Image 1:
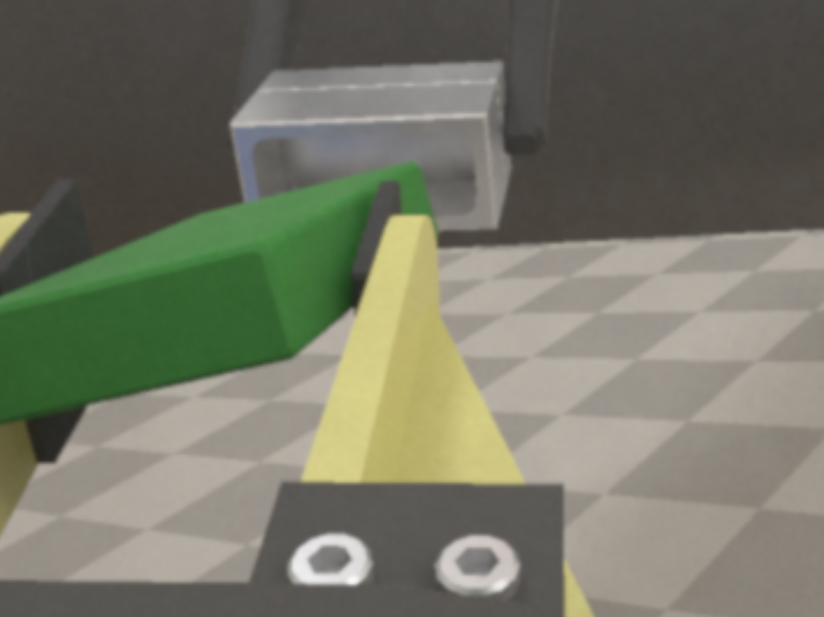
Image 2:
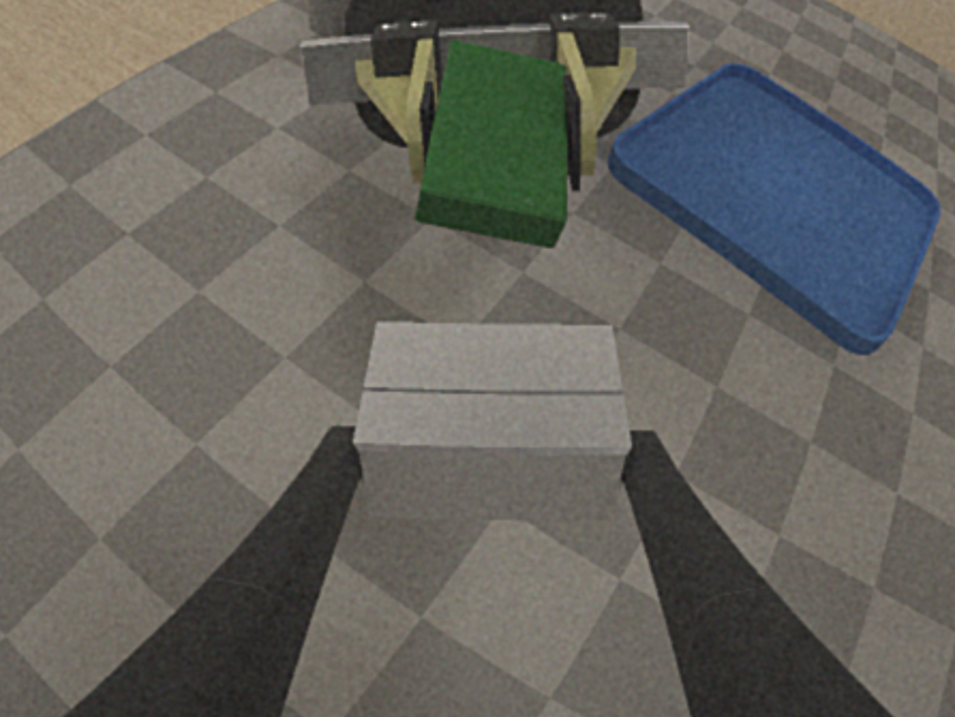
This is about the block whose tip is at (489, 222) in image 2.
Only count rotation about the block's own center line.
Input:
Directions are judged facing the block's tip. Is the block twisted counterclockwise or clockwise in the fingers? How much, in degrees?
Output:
15° clockwise
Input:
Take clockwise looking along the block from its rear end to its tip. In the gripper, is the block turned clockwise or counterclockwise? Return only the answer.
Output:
Counterclockwise
